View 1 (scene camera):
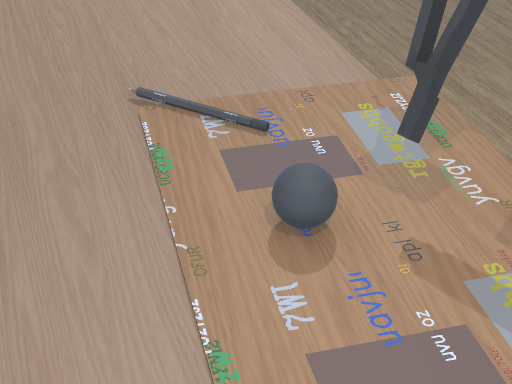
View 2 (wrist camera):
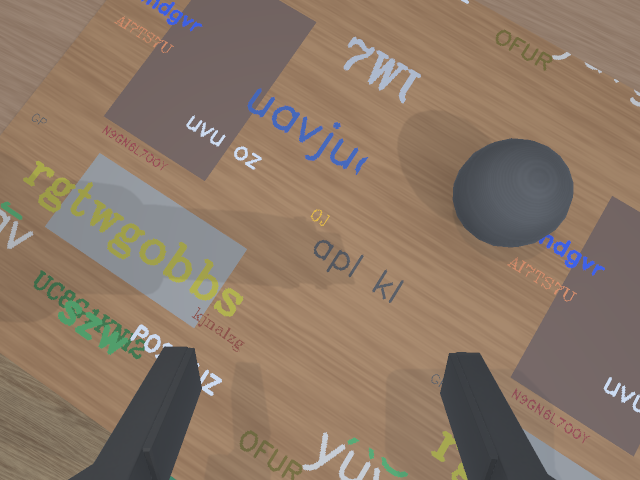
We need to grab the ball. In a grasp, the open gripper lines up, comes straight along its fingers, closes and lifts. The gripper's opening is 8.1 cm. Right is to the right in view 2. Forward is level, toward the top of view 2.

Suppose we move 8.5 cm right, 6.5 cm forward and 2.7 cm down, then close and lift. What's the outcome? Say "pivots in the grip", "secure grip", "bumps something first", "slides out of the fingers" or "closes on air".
secure grip

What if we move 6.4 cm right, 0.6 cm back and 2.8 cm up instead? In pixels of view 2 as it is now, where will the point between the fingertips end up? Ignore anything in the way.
(572, 418)

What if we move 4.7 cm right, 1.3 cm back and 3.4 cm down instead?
(433, 385)
